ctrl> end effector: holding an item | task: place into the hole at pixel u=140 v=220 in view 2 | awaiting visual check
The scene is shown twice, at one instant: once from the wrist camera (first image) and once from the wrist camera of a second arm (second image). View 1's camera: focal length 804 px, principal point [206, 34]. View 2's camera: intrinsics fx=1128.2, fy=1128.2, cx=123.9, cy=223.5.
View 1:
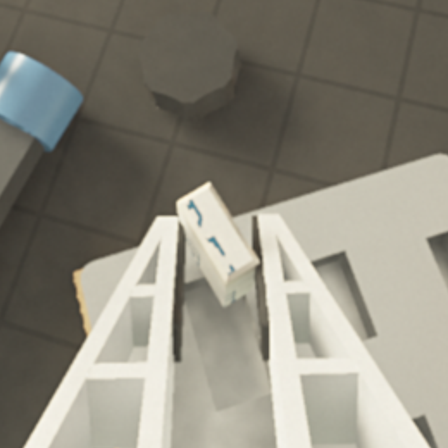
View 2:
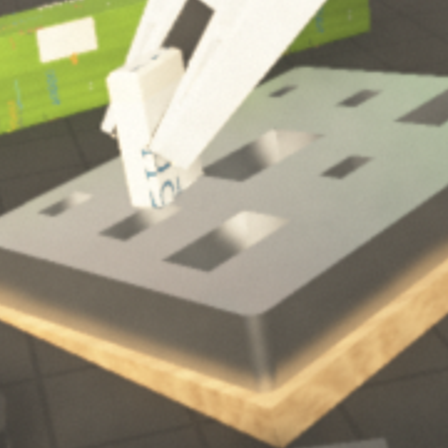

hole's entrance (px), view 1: [341, 298]
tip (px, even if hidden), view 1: [216, 263]
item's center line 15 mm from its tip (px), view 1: [217, 246]
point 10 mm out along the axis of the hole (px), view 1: [347, 290]
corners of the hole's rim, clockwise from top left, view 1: [305, 262], [345, 250], [378, 336], [336, 350]
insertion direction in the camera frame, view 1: [0.01, 0.46, 0.89]
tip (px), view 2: [169, 193]
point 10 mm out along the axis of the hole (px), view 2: [132, 180]
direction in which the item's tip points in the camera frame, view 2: [0.19, 0.91, 0.37]
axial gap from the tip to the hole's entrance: 15.8 mm
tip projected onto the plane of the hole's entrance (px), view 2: [182, 262]
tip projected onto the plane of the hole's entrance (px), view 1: [216, 277]
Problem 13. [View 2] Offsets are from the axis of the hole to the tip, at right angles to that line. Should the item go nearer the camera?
No
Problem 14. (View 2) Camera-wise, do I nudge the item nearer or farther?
farther
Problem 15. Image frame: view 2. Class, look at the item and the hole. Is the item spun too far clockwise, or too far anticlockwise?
anticlockwise
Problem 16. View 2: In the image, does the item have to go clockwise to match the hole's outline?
Yes.
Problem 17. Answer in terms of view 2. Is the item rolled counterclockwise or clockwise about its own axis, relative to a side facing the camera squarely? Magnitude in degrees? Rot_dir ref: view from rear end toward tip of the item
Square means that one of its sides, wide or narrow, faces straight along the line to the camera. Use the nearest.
33° clockwise
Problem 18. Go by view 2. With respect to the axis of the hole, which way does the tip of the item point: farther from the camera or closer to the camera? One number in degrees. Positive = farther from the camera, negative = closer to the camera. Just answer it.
0
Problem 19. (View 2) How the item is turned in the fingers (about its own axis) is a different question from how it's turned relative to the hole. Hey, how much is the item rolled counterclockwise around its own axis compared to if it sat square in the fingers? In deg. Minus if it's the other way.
30
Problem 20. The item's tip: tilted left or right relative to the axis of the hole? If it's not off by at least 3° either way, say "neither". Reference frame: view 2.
neither
